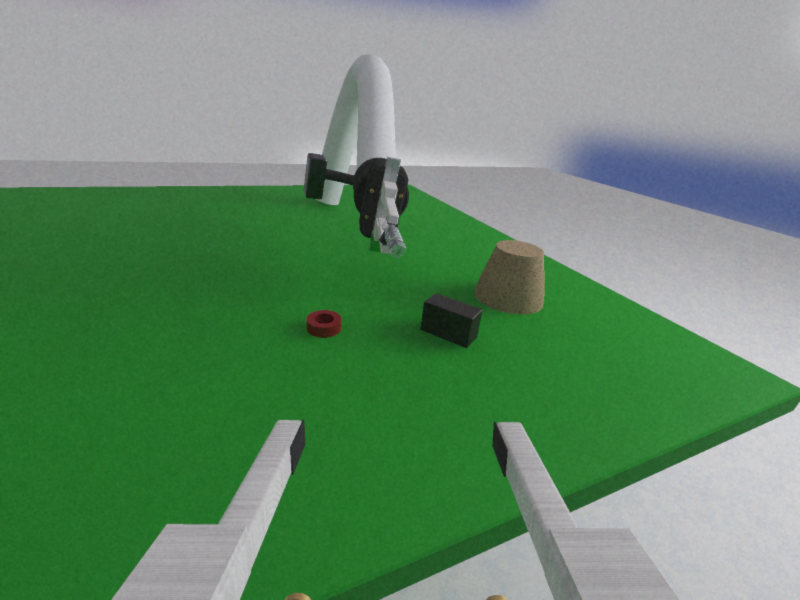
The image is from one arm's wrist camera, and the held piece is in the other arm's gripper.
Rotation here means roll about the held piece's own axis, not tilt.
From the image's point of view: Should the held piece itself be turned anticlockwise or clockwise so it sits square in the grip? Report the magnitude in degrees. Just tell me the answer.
anticlockwise, 18°
